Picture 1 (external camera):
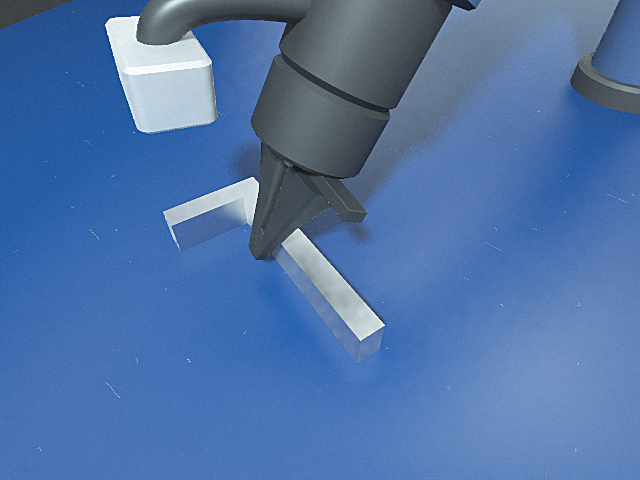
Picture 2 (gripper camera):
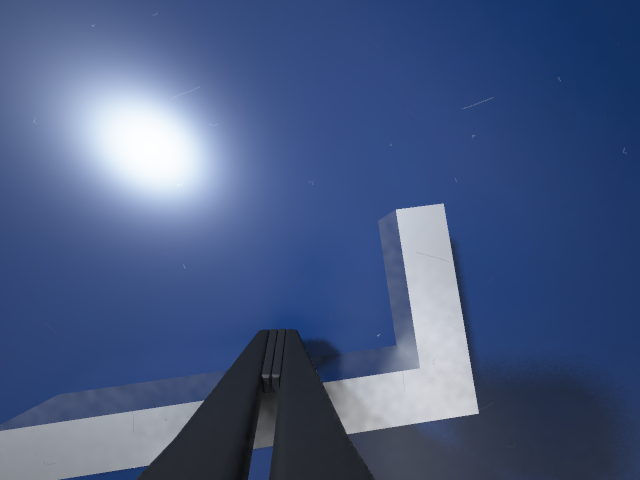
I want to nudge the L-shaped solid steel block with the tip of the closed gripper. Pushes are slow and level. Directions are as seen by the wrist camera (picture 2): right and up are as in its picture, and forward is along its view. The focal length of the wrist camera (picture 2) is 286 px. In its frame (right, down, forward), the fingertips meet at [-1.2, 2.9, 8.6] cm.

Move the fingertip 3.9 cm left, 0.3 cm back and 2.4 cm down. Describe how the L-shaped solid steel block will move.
It slides, and turns counterclockwise by about 10° (seen from above).

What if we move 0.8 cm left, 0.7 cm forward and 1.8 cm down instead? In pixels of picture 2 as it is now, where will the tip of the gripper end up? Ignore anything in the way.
[258, 385]

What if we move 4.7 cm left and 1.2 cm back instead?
[88, 352]

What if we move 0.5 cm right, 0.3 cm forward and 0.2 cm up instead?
[296, 327]

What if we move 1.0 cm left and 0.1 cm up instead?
[246, 334]
